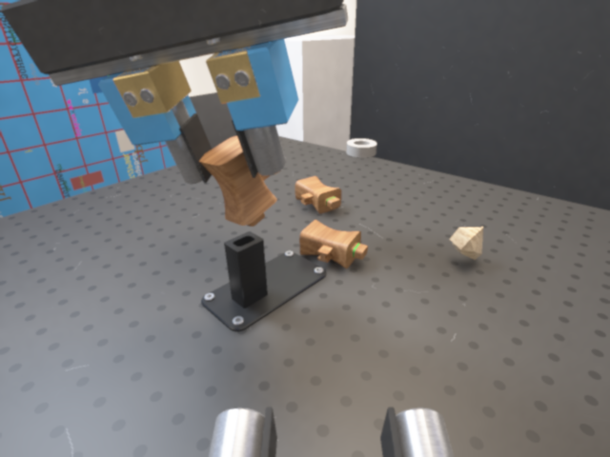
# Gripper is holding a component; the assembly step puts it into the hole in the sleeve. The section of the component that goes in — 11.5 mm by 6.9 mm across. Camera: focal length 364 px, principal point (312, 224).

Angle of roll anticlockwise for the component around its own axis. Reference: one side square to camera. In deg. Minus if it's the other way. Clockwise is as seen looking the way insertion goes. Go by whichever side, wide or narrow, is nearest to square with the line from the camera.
+33
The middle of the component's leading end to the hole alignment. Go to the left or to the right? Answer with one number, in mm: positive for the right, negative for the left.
-7.6
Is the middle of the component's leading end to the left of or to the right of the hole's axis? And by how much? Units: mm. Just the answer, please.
7.6 mm right
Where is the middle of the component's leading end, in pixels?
(255, 220)
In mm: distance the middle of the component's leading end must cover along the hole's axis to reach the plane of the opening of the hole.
9.3 mm
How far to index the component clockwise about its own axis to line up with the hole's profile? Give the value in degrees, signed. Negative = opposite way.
+5
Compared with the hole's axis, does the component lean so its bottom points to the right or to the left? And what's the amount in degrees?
14° right
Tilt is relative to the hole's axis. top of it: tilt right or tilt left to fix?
right
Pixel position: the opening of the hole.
(243, 241)
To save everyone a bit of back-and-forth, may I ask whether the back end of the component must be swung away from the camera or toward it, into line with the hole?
Away
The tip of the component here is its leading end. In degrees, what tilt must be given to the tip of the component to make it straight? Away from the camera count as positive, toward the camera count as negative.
-7°
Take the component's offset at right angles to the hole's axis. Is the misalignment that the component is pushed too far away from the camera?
Yes
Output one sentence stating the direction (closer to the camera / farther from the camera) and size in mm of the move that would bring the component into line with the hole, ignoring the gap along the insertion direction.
Move it 5.5 mm closer to the camera.
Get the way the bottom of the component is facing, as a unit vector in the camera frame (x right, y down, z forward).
[0.21, 0.77, 0.60]
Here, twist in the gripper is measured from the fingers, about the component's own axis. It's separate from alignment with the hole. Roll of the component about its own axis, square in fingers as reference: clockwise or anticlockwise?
clockwise
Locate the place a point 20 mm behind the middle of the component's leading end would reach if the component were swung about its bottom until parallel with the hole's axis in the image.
(253, 187)
